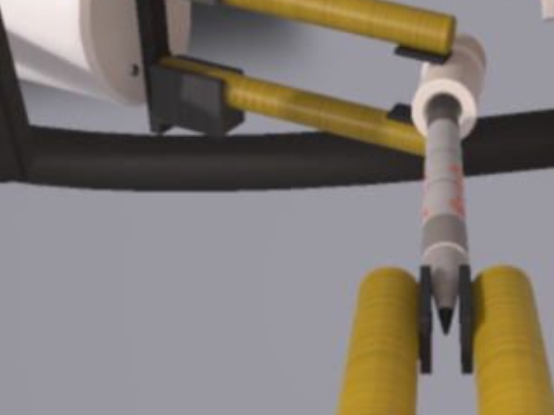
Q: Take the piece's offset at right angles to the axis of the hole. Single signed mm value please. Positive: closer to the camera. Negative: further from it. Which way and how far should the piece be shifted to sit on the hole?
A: 1
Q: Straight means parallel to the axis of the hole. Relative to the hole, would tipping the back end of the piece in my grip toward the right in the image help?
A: No
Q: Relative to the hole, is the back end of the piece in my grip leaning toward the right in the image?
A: Yes
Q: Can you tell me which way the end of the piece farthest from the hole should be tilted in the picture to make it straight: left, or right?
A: Left
